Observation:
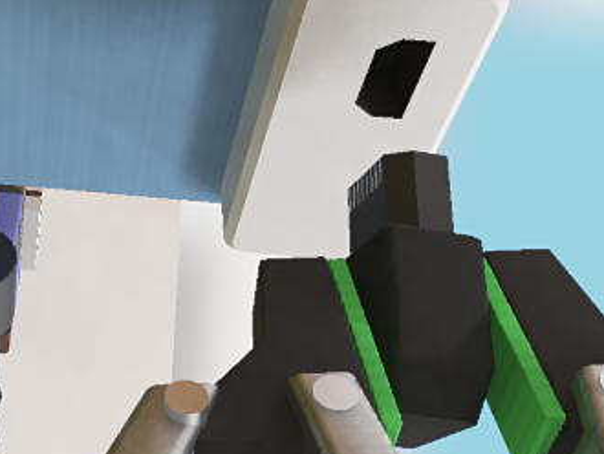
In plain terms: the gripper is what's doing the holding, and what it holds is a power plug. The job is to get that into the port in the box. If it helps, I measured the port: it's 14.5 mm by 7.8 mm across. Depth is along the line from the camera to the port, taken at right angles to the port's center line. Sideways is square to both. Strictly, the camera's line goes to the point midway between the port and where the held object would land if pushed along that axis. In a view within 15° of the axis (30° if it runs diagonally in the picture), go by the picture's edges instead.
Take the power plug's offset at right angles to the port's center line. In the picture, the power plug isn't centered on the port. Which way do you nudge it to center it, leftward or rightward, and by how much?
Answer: Rightward, 3 mm
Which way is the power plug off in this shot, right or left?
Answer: It's off to the left.
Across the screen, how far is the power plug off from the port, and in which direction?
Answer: 3 mm to the left
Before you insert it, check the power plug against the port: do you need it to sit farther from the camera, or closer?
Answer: Farther
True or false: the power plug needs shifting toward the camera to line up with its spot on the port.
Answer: False
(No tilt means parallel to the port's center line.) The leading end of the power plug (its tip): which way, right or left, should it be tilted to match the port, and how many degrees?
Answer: Left, 8°
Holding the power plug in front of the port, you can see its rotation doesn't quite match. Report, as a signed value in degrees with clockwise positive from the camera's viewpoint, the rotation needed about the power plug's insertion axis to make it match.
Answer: -8 degrees
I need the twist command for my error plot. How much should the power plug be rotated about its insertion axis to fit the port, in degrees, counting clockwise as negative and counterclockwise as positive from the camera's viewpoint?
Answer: 8°
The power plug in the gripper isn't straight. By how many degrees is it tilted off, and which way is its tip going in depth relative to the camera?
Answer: 15°, tip toward the camera
